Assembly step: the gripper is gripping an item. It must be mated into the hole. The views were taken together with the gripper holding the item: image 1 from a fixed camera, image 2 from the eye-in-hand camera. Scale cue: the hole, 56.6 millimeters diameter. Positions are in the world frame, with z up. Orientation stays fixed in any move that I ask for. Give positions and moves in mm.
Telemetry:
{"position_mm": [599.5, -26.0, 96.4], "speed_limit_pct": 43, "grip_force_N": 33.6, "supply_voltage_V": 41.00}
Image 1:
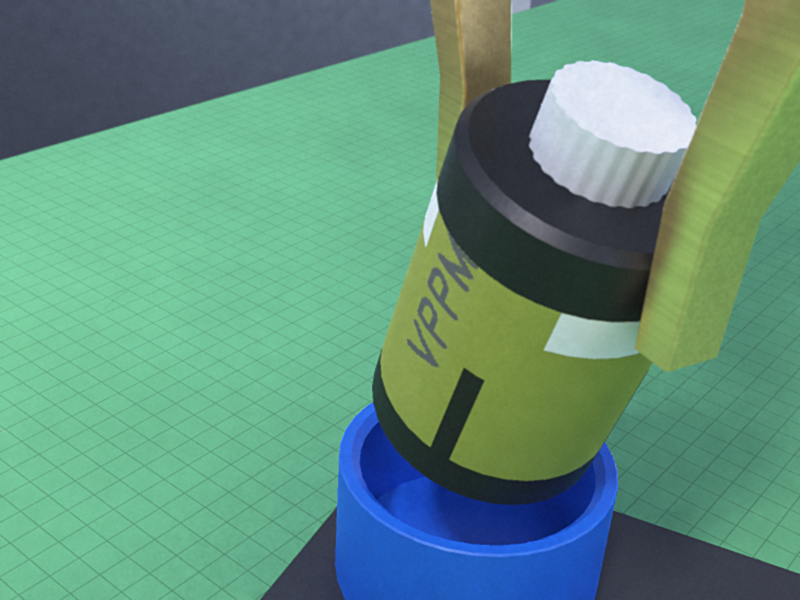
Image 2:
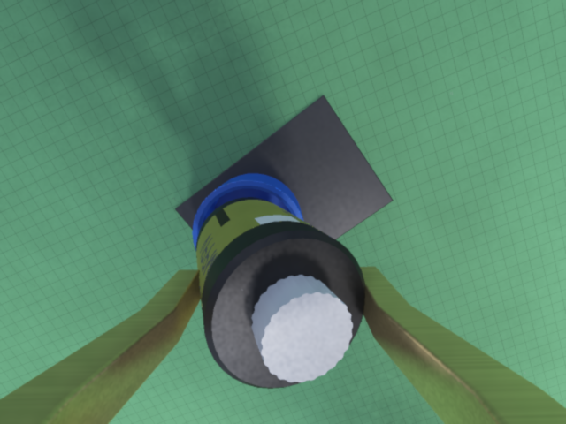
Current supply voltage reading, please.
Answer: 41.00 V

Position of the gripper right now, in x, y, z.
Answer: [599.5, -26.0, 96.4]
